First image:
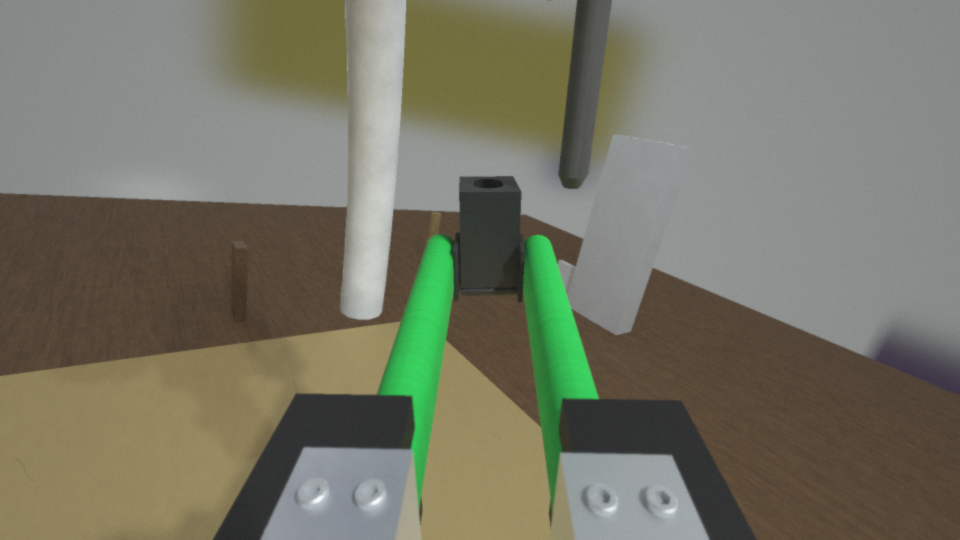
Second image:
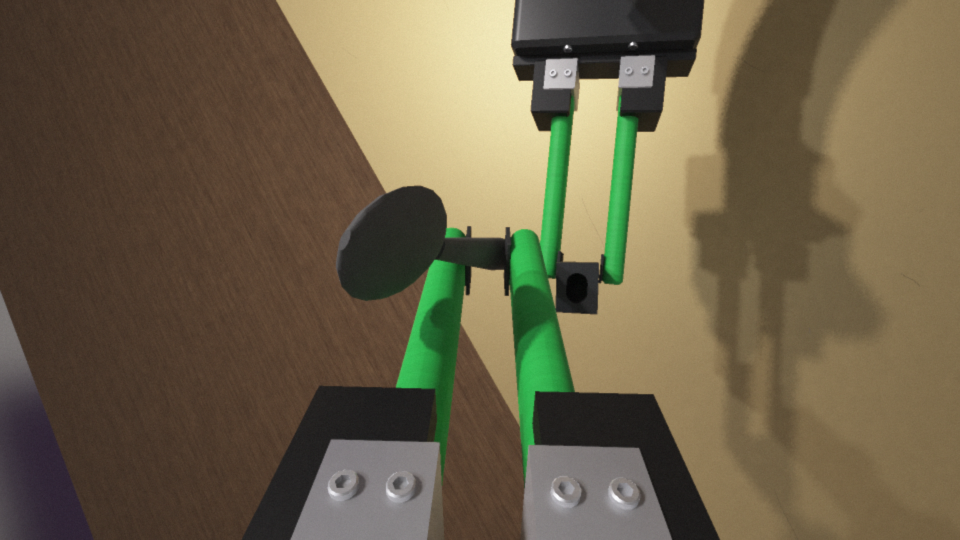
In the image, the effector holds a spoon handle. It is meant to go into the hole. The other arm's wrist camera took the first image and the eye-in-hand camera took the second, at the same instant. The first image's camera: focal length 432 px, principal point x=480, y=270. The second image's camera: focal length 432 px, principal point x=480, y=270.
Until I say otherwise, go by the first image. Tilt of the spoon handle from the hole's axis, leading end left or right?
Left
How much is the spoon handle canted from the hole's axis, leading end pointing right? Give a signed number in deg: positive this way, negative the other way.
-2
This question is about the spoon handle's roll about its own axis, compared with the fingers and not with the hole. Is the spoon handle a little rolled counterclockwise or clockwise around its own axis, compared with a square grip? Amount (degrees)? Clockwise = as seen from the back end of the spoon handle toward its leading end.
Clockwise, 27°
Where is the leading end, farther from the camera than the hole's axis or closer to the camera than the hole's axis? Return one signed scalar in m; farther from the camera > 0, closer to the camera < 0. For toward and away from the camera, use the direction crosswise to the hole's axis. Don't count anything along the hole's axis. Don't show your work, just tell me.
-0.0114
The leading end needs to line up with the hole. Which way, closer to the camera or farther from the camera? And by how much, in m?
Farther, 0.0114 m
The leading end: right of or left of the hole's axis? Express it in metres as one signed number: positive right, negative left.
0.0291
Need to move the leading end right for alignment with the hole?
No
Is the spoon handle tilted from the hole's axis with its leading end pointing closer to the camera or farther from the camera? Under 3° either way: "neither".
neither
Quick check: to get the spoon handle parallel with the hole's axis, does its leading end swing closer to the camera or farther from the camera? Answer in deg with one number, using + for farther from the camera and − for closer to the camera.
-1
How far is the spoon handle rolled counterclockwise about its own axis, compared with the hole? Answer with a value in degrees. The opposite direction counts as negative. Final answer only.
-27
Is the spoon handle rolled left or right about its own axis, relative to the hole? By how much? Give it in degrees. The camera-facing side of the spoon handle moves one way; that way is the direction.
Left, 27°
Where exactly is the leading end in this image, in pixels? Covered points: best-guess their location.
x=572, y=186
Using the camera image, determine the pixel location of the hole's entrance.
x=488, y=183
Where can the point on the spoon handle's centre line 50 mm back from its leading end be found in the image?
x=593, y=12
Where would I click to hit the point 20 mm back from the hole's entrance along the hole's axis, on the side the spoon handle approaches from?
x=488, y=126
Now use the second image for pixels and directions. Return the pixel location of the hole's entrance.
x=576, y=288
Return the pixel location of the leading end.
x=524, y=256
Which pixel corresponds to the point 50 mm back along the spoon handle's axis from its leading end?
x=500, y=254
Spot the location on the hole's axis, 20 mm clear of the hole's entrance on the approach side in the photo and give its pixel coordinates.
x=574, y=291
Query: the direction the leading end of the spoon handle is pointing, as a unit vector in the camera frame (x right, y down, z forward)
[0.30, -0.01, 0.95]
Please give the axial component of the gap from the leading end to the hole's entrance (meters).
0.0023 m
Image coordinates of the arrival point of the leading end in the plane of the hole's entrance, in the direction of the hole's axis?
x=525, y=256
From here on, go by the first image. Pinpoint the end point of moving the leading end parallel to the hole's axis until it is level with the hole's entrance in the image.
x=571, y=192
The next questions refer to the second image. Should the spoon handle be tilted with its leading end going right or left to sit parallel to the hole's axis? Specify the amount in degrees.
Left, 2°
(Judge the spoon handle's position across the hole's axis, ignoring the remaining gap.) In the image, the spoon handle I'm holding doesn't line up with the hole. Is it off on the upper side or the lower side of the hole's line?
upper
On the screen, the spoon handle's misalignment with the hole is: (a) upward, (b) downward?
(a) upward
